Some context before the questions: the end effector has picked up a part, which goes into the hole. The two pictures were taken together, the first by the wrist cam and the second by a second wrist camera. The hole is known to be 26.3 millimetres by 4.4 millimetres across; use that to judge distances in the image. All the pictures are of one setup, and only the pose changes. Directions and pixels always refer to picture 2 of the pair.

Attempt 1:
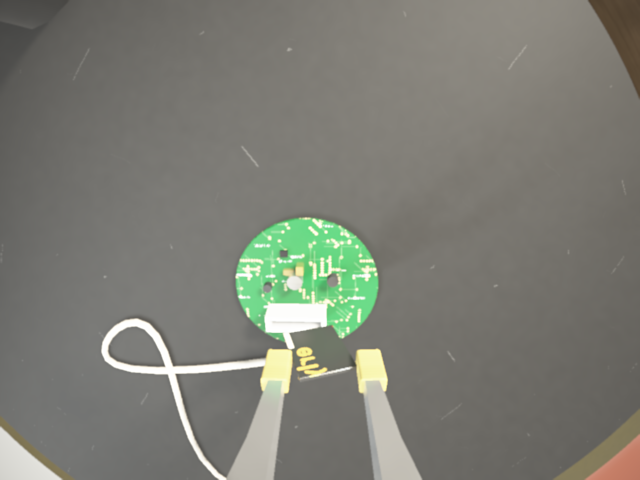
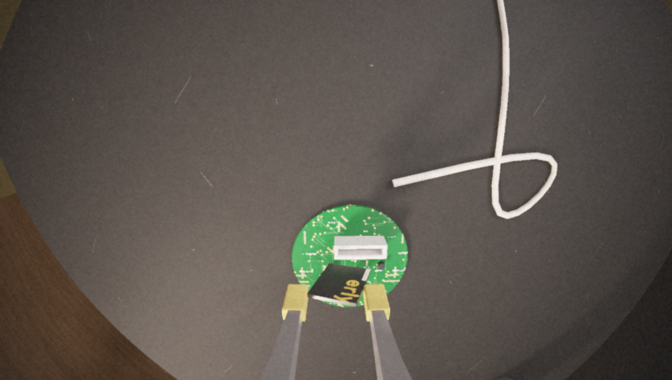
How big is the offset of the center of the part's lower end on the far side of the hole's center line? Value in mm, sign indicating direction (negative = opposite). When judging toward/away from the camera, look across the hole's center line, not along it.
3.2
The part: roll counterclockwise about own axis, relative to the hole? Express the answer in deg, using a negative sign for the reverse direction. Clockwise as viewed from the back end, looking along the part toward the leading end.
0
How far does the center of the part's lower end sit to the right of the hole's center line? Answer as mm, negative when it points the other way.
-7.4
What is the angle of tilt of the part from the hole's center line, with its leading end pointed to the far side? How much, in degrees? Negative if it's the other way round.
3
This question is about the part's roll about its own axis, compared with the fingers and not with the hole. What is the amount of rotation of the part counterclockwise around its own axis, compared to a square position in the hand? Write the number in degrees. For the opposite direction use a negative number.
0
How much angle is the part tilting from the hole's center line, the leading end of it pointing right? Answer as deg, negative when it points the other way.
17
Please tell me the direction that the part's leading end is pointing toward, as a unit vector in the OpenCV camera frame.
[0.30, -0.23, 0.92]

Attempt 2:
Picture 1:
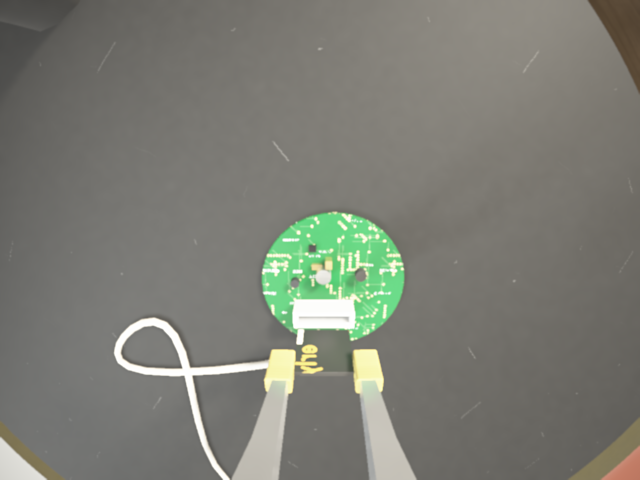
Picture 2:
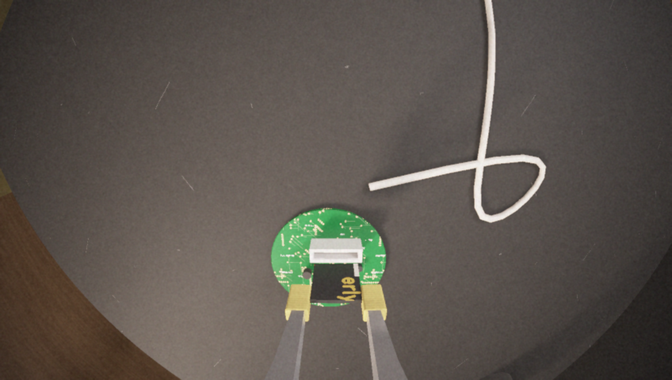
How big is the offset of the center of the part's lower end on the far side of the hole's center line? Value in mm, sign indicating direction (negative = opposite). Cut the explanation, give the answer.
0.0
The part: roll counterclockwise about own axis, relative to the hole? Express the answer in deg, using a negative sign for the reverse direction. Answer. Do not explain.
0
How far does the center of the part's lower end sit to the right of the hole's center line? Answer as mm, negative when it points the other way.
0.0
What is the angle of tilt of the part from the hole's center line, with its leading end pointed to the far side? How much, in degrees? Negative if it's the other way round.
0
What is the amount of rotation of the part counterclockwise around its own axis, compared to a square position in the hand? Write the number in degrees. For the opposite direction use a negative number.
0
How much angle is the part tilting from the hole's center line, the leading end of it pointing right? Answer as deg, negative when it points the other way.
0
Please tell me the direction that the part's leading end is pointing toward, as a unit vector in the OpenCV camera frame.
[0.00, -0.29, 0.96]

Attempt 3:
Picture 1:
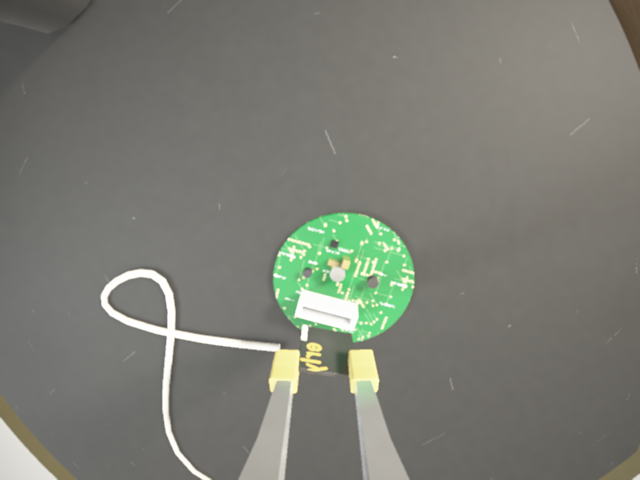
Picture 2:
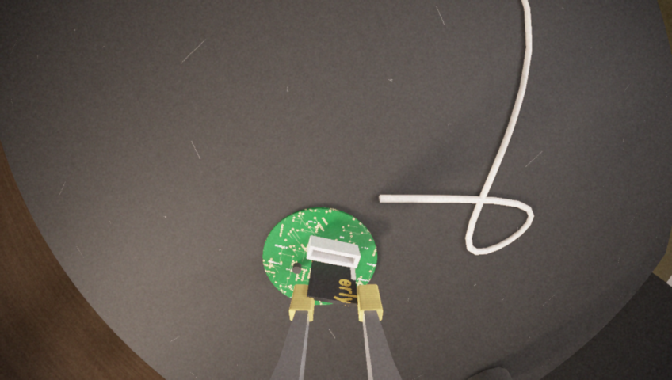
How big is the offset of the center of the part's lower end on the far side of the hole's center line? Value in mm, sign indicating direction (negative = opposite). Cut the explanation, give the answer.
-1.8
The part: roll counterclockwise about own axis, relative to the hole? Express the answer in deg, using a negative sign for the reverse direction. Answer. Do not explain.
3
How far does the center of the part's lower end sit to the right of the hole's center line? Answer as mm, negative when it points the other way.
-0.7
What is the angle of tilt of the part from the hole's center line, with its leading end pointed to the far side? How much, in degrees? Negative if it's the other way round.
1
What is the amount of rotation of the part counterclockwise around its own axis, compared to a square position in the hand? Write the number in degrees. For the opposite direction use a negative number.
-12
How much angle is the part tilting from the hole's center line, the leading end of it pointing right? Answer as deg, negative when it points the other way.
3
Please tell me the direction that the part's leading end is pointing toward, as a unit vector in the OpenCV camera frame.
[0.00, -0.28, 0.96]

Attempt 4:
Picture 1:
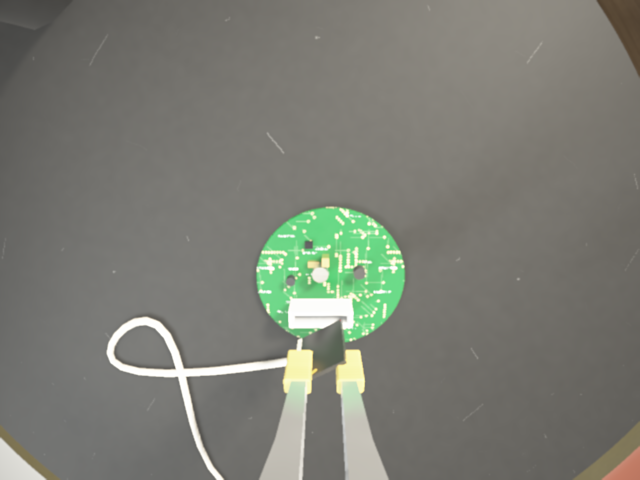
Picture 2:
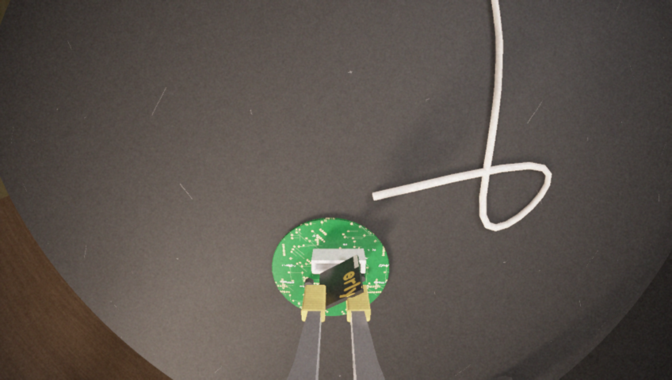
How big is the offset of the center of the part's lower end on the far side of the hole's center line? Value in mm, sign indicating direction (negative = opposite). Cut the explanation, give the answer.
-3.9
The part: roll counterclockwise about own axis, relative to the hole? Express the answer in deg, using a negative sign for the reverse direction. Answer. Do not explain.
32
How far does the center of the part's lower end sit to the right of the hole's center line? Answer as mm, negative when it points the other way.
0.3
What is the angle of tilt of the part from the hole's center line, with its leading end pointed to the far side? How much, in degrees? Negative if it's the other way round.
0
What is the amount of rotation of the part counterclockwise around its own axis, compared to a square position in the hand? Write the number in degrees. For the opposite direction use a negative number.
32
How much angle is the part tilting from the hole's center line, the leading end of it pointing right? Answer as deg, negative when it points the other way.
0
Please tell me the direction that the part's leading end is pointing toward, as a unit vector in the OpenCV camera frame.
[0.00, -0.29, 0.96]

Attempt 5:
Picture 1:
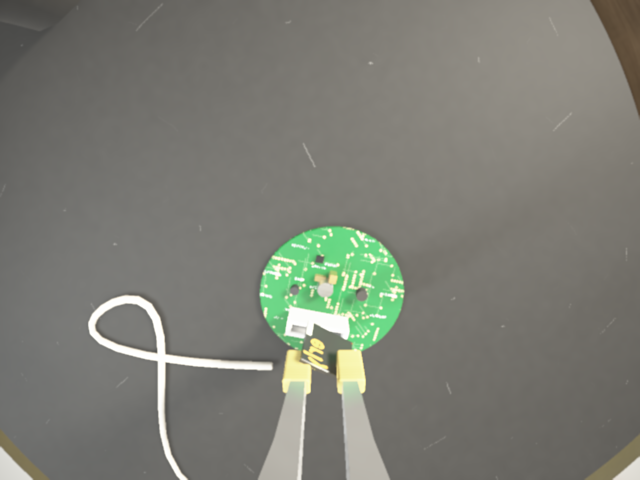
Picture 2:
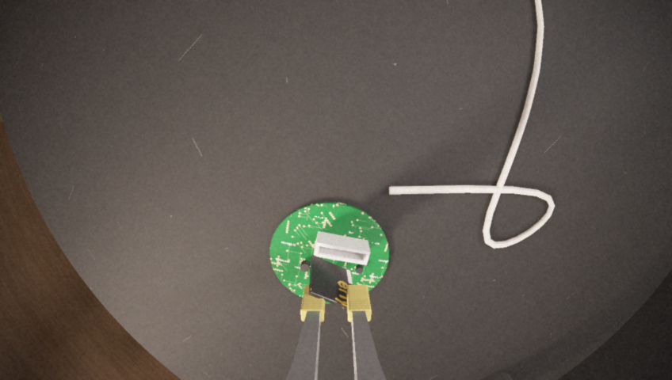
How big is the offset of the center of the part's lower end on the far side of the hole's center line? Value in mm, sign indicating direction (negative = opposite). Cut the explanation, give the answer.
3.3
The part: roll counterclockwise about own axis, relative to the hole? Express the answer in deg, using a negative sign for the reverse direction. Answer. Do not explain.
-18
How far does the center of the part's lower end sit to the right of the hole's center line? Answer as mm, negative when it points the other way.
-6.3
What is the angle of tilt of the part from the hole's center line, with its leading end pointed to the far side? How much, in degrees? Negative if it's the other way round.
-1
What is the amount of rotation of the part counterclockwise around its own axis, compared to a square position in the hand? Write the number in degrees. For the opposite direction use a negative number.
-30
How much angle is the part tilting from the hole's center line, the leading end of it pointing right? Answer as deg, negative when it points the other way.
-3
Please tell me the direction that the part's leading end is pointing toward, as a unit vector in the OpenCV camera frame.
[-0.05, -0.33, 0.94]
